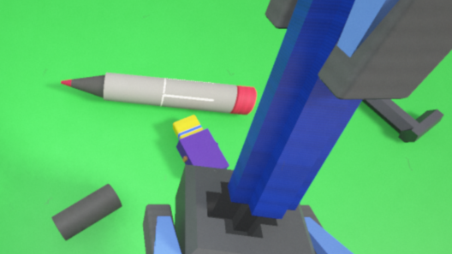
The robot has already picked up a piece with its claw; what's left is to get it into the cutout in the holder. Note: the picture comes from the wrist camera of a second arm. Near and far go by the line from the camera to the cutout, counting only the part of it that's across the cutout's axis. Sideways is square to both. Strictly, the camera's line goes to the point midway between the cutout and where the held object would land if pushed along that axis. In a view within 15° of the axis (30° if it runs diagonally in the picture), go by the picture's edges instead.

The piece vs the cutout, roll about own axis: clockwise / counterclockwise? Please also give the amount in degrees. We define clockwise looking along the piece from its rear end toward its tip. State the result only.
clockwise, 1.8°

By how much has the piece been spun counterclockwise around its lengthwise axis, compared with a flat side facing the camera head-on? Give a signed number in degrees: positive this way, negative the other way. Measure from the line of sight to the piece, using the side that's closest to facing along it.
24.5

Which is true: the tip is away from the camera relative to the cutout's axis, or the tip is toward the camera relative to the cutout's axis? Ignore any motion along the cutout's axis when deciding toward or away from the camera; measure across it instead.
away
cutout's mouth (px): (240, 207)
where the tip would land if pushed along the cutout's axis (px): (255, 204)
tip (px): (259, 199)

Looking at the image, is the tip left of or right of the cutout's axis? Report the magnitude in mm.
right, 2.7 mm

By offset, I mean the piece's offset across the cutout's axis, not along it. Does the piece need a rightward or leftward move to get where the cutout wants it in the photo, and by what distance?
Leftward, 2.7 mm

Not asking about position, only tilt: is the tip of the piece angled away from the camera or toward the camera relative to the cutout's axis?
toward
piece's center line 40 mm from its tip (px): (344, 22)

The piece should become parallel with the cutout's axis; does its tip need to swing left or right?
left

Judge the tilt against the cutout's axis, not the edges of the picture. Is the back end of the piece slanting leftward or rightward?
It slants leftward.
